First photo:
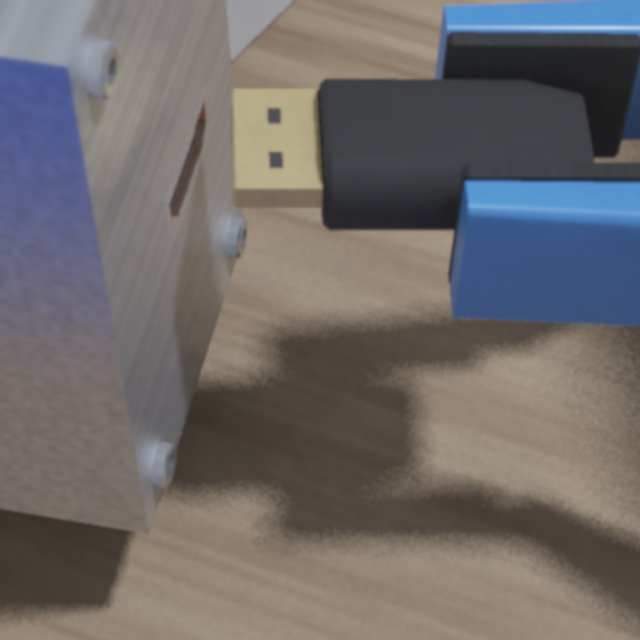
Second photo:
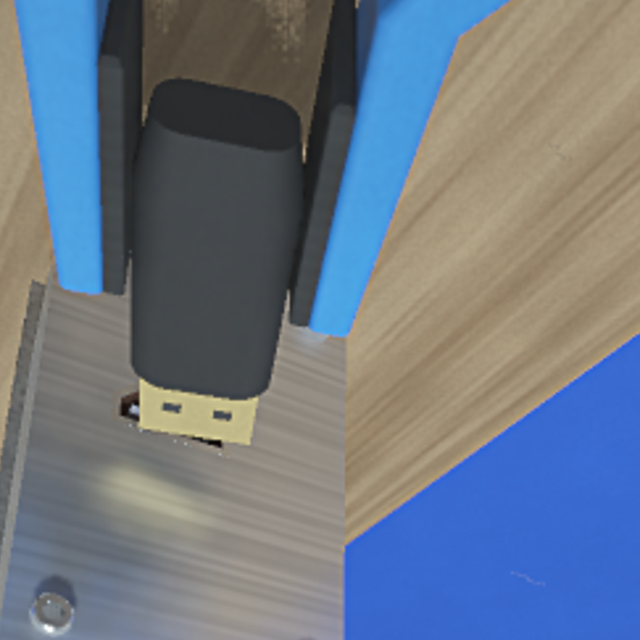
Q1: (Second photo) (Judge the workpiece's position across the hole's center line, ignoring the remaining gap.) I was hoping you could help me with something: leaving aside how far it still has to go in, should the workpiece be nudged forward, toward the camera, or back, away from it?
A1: back
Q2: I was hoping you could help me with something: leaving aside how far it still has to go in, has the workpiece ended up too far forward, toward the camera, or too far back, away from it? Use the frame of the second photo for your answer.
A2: forward
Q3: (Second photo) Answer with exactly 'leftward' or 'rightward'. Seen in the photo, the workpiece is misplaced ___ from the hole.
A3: rightward
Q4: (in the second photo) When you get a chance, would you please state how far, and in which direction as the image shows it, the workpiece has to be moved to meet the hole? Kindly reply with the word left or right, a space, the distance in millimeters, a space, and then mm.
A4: left 2.9 mm
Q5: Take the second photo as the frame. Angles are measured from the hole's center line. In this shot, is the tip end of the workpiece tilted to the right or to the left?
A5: It's tilted to the right.
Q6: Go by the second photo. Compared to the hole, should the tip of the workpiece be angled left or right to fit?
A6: Left.
